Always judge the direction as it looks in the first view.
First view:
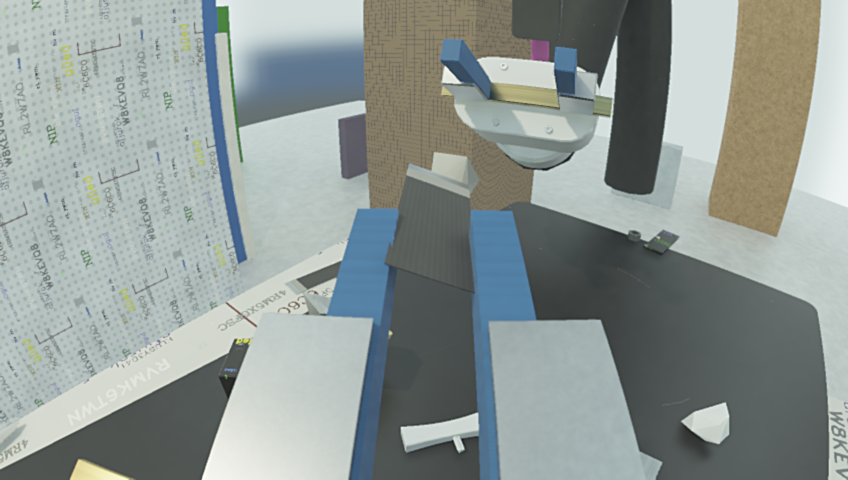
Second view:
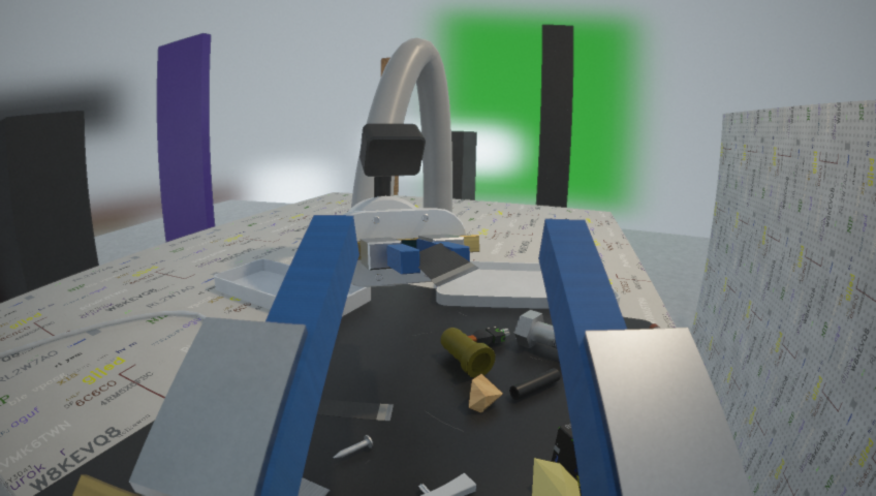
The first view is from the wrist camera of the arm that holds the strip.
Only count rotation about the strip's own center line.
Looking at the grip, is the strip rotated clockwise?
Yes
